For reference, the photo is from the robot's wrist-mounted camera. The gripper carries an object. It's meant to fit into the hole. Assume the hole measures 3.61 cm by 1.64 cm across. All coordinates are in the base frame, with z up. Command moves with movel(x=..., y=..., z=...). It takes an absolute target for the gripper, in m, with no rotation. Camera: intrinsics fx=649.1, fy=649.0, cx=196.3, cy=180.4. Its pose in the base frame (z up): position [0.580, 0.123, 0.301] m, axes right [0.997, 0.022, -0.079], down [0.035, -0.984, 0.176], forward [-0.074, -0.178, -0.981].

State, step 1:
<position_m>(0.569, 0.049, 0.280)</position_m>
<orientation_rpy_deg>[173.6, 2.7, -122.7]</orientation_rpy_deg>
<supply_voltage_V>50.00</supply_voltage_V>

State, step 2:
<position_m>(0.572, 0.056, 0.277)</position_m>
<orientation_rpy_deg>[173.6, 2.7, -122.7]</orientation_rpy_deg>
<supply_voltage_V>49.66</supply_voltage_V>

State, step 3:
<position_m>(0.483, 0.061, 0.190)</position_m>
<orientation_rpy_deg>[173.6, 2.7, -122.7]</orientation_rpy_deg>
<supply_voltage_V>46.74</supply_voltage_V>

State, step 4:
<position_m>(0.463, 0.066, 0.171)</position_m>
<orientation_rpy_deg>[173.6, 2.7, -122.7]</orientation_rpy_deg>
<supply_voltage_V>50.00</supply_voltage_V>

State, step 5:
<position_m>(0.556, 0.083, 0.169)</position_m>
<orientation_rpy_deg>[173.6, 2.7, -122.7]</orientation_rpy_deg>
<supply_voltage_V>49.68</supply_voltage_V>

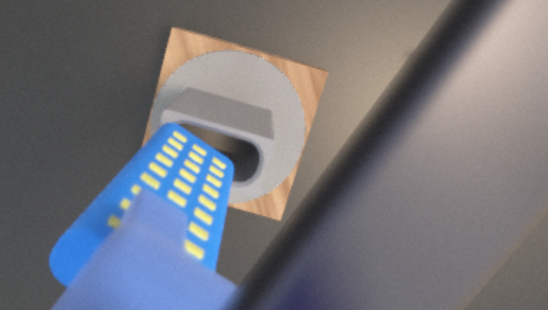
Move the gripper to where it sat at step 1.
movel(x=0.569, y=0.049, z=0.280)
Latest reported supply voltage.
49.68 V
